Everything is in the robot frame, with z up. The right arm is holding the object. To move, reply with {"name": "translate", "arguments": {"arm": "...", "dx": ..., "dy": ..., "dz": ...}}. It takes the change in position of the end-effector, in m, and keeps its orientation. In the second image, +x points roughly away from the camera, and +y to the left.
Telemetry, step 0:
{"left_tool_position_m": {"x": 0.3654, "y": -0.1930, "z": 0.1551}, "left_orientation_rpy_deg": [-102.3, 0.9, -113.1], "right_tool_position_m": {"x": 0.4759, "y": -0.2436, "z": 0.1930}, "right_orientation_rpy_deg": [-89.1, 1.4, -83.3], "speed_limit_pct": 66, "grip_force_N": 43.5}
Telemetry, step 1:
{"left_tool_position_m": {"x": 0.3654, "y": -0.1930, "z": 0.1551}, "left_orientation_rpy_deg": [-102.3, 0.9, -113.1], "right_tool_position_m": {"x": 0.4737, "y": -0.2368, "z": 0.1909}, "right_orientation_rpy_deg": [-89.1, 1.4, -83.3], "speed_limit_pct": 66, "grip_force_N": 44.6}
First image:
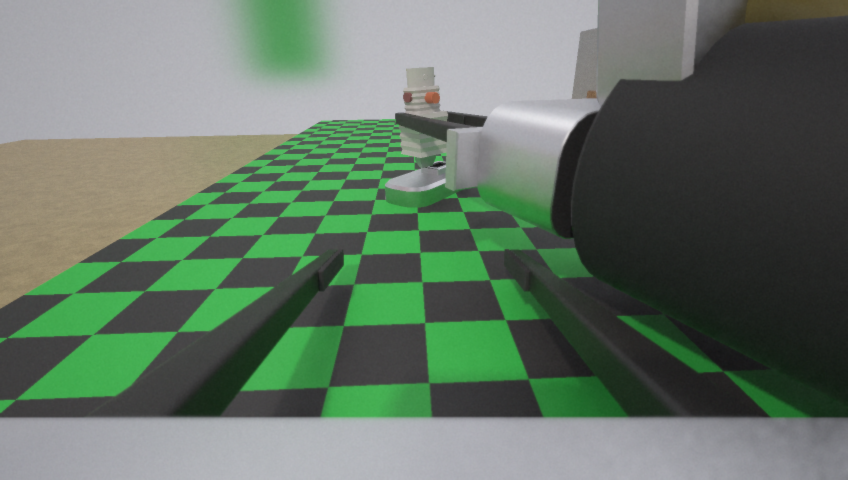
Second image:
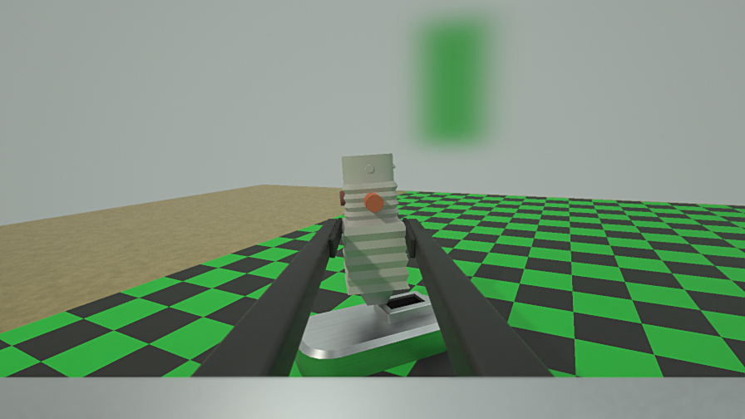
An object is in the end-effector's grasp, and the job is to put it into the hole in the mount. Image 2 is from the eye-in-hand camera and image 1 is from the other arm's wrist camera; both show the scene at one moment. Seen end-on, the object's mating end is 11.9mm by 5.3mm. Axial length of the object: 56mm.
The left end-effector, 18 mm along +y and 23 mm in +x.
{"name": "translate", "arguments": {"arm": "left", "dx": 0.0230, "dy": 0.0180, "dz": 0.0000}}
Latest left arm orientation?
[-102.3, 0.9, -113.1]
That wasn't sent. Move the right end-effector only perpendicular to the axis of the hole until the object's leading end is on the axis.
{"name": "translate", "arguments": {"arm": "right", "dx": 0.0037, "dy": -0.0101, "dz": 0.0000}}
